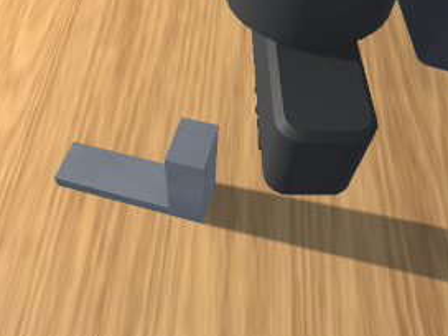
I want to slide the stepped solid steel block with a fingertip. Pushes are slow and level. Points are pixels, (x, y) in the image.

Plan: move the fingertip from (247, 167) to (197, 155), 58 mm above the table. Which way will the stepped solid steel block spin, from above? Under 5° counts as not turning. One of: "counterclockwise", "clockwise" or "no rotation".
no rotation

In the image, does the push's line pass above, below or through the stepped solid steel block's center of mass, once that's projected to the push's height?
Through it

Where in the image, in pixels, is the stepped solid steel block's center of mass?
(164, 174)
